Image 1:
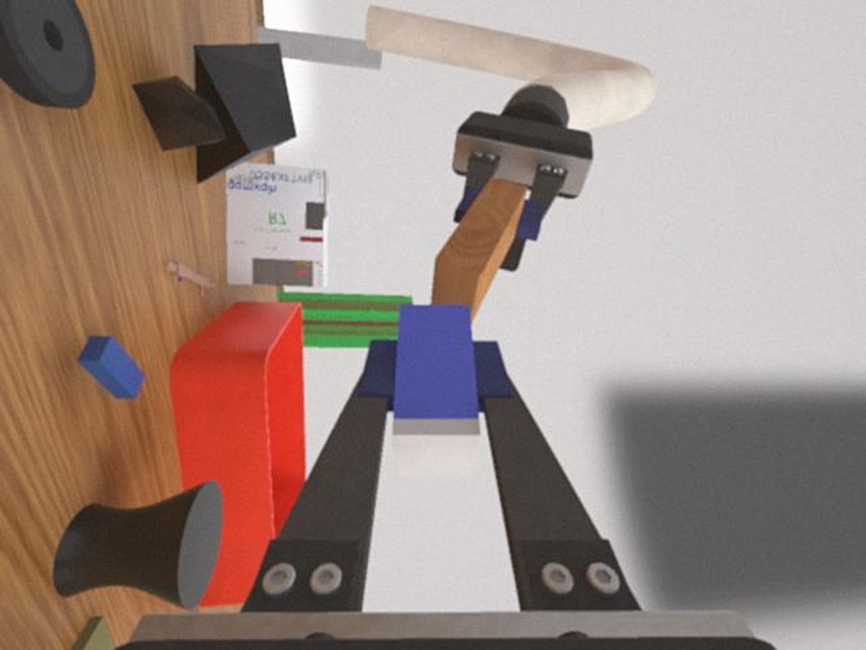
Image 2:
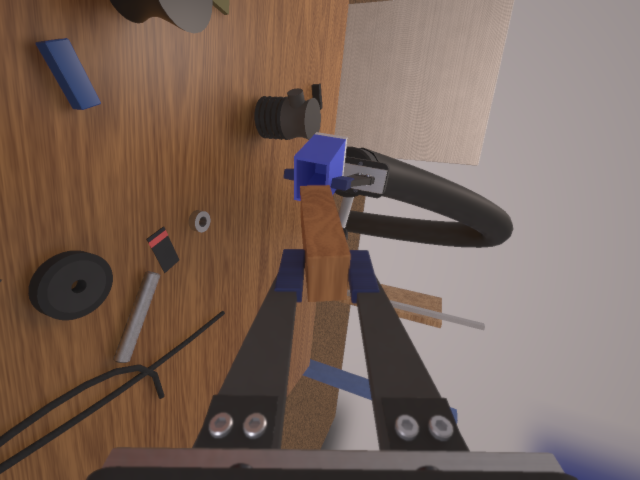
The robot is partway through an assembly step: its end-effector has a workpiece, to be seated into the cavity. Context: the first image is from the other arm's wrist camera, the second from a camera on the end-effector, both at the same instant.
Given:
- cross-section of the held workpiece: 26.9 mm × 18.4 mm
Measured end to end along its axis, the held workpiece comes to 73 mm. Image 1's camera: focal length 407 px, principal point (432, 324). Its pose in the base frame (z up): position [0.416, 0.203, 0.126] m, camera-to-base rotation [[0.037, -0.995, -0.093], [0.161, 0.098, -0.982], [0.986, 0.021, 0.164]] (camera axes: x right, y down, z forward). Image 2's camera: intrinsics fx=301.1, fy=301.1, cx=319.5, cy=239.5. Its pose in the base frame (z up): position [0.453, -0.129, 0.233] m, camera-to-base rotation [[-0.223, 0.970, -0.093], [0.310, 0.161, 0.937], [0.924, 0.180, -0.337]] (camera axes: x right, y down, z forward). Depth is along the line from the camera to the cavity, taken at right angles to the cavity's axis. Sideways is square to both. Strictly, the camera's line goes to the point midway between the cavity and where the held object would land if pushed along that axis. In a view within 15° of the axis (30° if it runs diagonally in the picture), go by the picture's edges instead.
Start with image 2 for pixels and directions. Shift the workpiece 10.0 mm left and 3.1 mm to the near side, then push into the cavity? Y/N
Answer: No. Swing the workpiece's back end 18° left and 15° to the far side, pivoting on its leading end. Turn it 2° clockwise, as seen from its back end. Then make that move, and push it straight in.
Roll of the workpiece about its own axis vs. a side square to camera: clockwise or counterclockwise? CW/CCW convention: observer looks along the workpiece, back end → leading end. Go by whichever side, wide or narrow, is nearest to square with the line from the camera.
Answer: clockwise
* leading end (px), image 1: (453, 293)
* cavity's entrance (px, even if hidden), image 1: (433, 333)
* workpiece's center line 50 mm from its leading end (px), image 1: (490, 229)
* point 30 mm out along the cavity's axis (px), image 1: (433, 278)
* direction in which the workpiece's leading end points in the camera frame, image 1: [-0.38, 0.65, -0.66]
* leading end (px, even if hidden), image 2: (314, 204)
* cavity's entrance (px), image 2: (310, 182)
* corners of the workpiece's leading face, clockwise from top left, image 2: (301, 186), (328, 185), (327, 220), (301, 221)
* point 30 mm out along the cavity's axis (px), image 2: (294, 205)
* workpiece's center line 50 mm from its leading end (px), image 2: (322, 250)
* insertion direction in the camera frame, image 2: [0.30, -0.59, 0.75]
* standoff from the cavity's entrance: 13.9 mm
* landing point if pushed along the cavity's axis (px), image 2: (321, 194)
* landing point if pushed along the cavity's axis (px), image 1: (454, 321)
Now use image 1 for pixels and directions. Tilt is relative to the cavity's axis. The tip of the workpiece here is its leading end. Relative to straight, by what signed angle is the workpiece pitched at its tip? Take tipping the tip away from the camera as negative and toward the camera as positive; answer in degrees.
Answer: +7°
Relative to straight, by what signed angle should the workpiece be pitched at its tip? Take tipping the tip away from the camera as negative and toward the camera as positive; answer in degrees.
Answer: -7°
